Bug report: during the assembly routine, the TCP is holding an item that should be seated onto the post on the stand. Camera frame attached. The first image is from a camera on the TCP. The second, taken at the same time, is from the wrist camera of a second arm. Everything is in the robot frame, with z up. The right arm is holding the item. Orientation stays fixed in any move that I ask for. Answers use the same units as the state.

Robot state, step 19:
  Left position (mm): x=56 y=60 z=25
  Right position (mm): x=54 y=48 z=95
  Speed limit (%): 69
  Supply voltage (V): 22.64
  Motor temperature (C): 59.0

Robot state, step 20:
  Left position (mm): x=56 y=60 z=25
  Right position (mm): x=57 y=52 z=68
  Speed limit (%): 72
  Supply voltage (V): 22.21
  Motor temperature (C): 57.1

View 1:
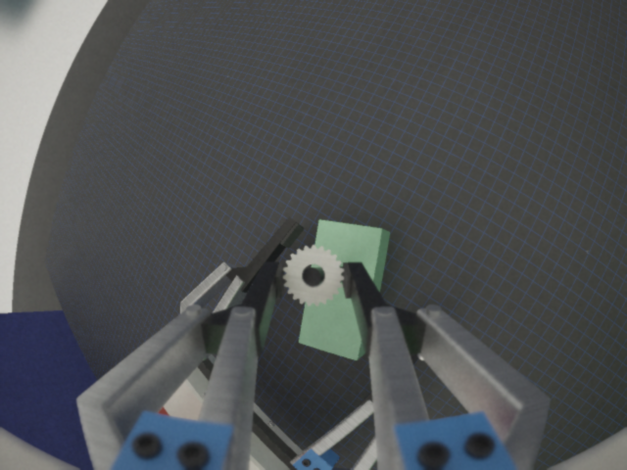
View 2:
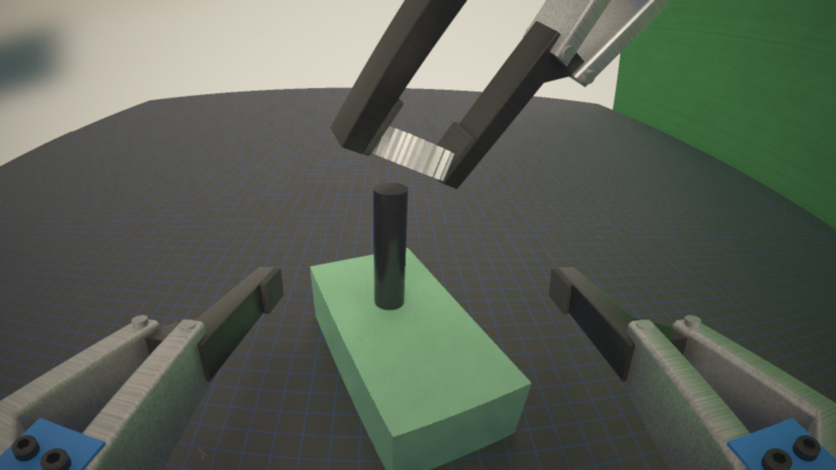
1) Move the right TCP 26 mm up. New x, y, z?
x=57 y=52 z=94
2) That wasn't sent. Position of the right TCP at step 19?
x=54 y=48 z=95
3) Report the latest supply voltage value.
22.21 V
